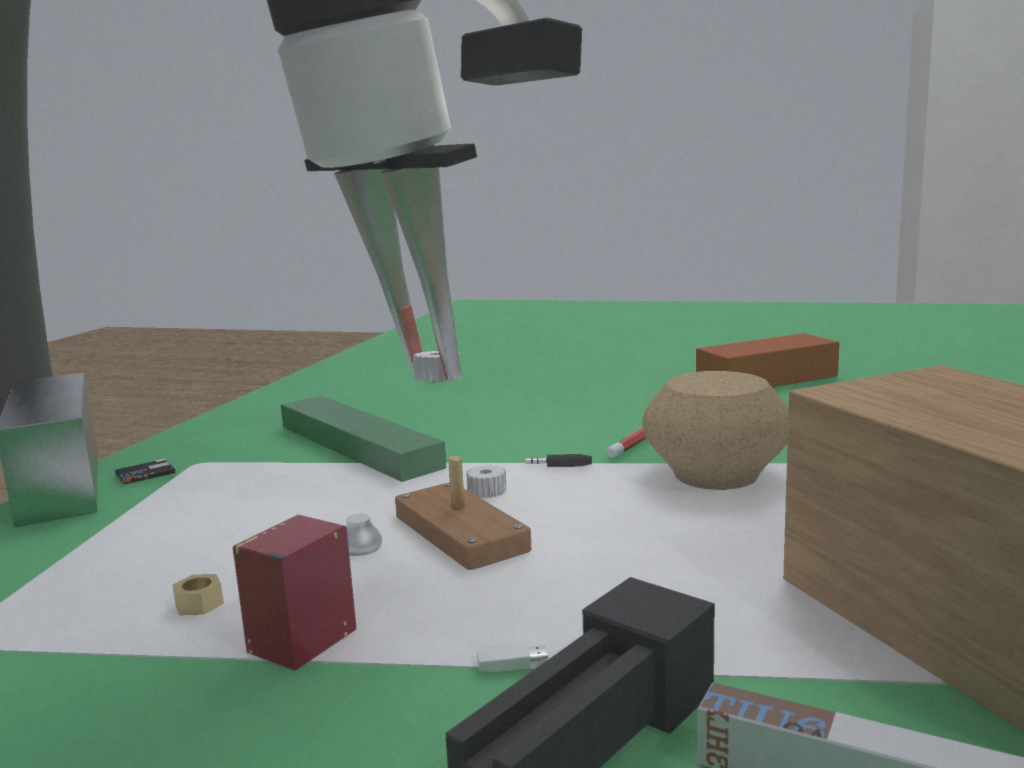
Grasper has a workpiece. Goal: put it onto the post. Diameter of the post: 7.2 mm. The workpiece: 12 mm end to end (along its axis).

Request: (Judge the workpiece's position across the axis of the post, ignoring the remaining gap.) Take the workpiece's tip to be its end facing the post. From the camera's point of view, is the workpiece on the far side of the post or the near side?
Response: The near side
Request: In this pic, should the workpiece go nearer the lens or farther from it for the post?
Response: Farther
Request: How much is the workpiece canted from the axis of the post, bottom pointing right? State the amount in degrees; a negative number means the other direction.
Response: -2
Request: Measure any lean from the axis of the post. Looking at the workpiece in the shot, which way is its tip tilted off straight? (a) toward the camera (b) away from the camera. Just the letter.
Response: a
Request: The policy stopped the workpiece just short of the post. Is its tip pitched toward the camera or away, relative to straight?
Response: Its tip is pitched toward the camera.
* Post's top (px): (454, 457)
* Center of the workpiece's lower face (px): (437, 378)
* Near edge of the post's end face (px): (455, 459)
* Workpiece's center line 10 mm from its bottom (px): (436, 358)
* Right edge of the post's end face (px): (460, 457)
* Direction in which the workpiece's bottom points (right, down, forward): [0.02, 0.98, 0.18]
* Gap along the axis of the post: 43.7 mm
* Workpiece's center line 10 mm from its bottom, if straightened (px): (435, 358)
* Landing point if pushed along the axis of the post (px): (442, 461)
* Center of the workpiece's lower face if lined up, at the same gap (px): (449, 375)
